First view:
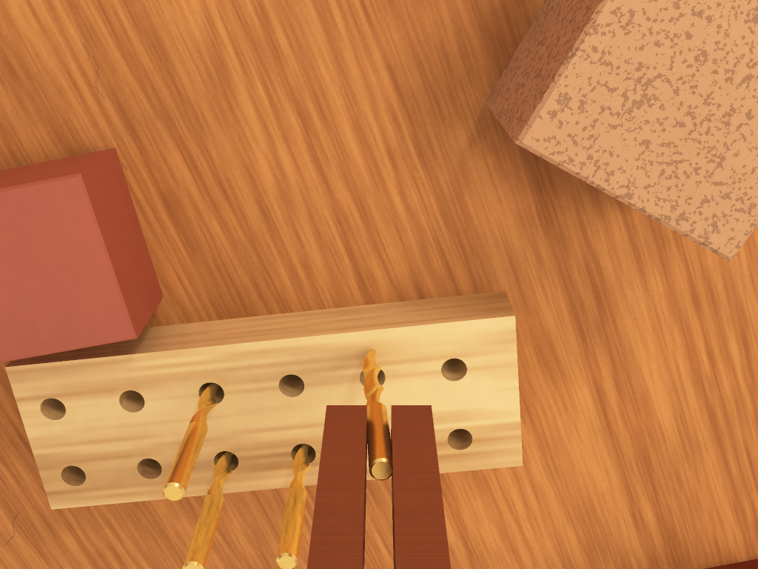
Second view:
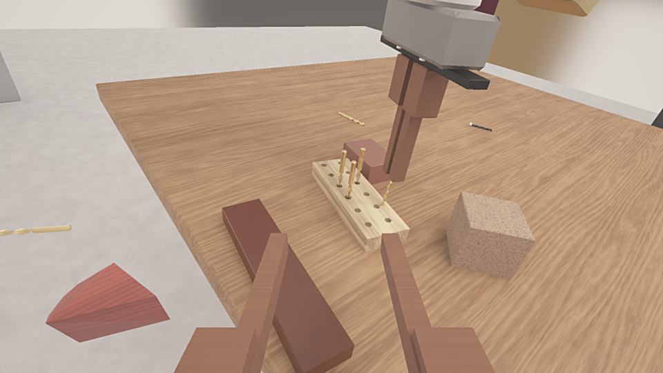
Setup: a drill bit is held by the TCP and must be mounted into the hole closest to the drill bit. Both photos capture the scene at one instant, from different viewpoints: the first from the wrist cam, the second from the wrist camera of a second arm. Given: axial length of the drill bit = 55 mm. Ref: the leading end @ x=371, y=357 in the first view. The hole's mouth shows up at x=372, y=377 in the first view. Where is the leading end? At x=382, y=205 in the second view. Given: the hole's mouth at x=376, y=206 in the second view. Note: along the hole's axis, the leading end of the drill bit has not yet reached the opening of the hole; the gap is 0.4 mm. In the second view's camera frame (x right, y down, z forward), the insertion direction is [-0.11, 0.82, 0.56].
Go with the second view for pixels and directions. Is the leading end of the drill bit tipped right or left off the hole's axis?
Left

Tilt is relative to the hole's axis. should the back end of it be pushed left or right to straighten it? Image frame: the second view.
left

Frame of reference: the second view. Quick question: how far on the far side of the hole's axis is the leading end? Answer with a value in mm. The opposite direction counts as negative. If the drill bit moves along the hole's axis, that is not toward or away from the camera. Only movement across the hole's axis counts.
4

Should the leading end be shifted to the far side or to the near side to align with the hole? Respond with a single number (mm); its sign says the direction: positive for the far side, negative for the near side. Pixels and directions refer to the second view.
-4

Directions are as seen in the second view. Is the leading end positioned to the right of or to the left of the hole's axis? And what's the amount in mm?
5 mm right

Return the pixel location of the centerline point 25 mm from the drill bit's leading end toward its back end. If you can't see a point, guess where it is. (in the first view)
x=375, y=400

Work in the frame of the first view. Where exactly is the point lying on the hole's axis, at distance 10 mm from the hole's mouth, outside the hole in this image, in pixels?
x=372, y=397

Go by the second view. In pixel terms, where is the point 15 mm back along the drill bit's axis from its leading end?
x=386, y=193

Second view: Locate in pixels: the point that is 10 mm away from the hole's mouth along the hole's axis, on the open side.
x=378, y=198

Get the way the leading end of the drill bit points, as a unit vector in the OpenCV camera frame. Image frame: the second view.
[-0.21, 0.80, 0.56]

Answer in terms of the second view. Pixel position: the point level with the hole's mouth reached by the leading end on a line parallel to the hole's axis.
x=382, y=205

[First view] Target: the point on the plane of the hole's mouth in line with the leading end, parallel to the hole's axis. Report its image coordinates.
x=371, y=356

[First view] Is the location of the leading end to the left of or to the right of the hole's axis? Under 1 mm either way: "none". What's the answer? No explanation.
none
